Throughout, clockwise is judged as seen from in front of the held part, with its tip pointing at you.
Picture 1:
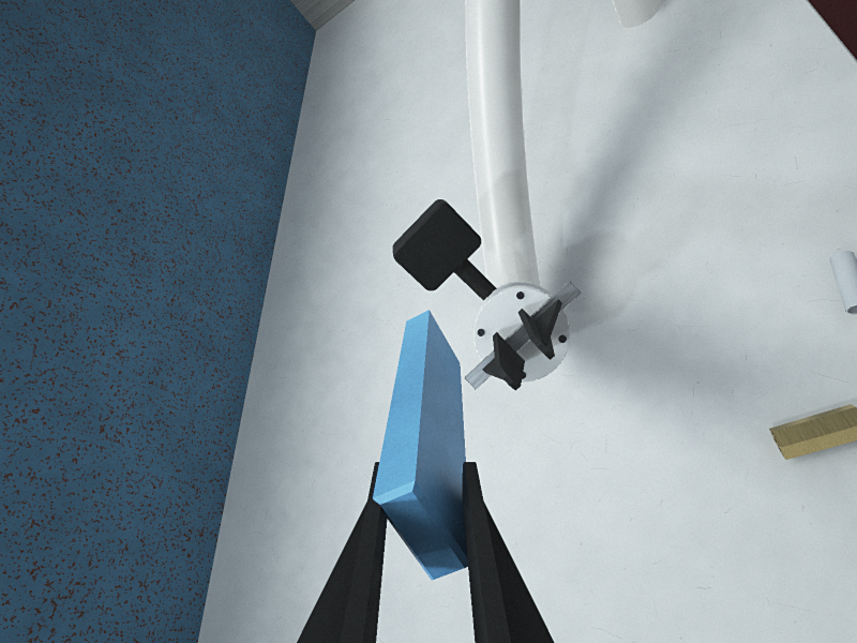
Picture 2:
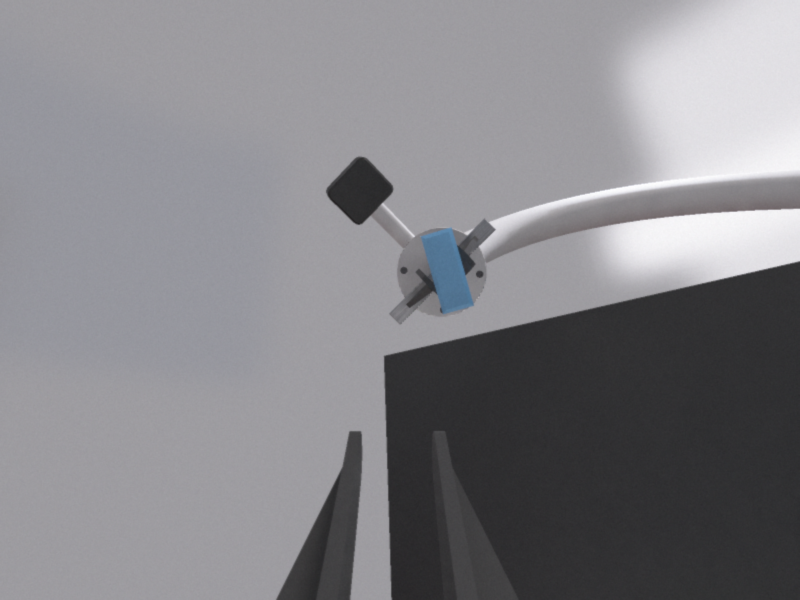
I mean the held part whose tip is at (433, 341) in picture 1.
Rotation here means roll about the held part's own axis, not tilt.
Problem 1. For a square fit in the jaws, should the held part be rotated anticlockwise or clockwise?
Anticlockwise
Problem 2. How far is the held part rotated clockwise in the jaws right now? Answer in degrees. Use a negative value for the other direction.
+29
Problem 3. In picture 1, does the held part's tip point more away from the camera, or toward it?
Away
